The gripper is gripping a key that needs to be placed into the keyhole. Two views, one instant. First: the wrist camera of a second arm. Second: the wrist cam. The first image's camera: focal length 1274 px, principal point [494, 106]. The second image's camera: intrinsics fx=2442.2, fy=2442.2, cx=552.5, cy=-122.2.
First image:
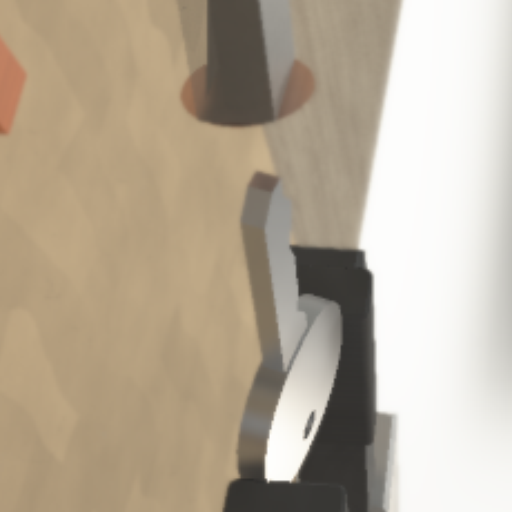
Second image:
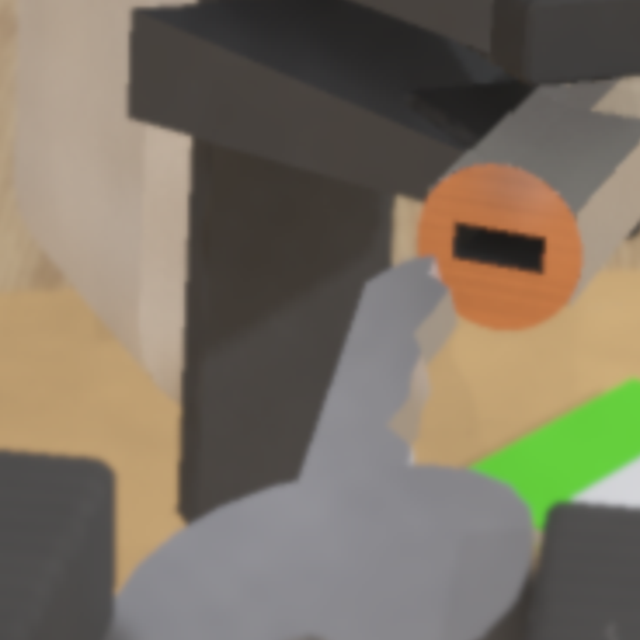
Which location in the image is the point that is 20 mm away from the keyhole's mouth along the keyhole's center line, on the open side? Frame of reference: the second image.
[406, 346]

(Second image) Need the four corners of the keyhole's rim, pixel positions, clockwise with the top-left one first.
[454, 220], [546, 237], [544, 274], [451, 258]

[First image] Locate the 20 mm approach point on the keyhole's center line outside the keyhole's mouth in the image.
[270, 242]

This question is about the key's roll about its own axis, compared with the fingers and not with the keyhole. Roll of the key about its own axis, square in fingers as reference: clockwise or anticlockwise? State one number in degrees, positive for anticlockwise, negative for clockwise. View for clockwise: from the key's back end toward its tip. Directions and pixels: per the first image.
+15.0

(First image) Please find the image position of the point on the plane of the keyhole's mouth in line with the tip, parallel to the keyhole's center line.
[253, 102]

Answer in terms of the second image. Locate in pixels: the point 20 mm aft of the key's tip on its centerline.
[384, 410]

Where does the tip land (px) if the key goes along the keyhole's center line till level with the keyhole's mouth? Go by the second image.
[468, 230]

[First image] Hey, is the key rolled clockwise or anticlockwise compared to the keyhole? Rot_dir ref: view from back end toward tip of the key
Anticlockwise

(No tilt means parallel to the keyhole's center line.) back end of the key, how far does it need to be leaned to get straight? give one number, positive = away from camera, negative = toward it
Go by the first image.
-13.2°

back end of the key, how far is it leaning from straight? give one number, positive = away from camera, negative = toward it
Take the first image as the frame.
+13.2°

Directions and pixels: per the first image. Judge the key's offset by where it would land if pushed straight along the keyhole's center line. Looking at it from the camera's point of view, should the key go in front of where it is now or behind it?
behind

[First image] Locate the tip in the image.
[264, 181]

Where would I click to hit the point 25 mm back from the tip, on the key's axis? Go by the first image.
[282, 316]

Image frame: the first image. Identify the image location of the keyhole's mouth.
[248, 87]

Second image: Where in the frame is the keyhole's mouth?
[498, 247]

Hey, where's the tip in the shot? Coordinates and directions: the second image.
[424, 274]

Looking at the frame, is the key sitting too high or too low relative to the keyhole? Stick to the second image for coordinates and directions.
Too high
